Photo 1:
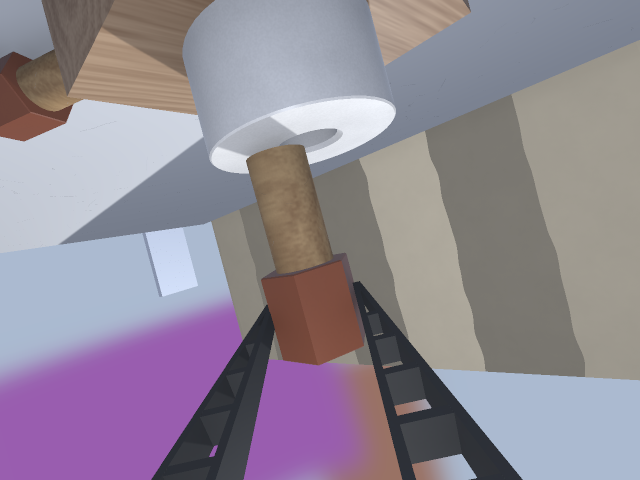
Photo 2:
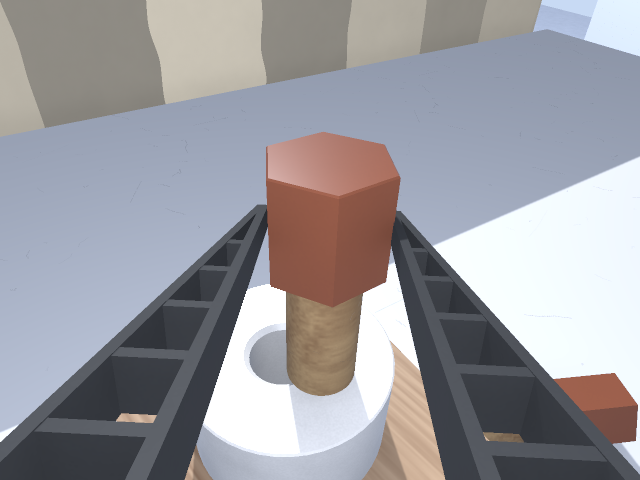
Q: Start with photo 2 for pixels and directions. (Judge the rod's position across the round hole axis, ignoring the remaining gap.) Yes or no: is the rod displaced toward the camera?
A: Yes
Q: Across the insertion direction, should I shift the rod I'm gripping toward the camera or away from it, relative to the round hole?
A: I should shift it away from the camera.
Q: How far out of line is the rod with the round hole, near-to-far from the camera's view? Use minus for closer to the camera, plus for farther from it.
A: -9.3 mm
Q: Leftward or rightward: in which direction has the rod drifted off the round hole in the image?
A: Rightward
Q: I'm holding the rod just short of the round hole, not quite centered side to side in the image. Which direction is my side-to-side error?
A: Rightward.
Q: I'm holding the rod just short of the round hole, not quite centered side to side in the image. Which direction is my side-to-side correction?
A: Leftward.
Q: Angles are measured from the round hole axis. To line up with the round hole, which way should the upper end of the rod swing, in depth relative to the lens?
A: Toward the lens
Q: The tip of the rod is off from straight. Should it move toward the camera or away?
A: away
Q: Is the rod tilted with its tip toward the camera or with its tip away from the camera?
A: It's tilted 3° with its tip toward the camera.
